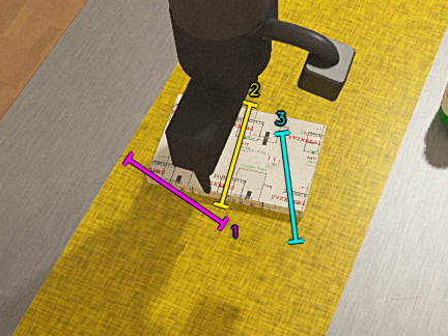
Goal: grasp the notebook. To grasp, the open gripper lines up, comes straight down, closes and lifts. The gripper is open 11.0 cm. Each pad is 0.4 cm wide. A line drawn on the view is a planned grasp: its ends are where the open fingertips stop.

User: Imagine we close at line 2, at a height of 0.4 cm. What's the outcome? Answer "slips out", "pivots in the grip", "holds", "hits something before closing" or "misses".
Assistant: holds
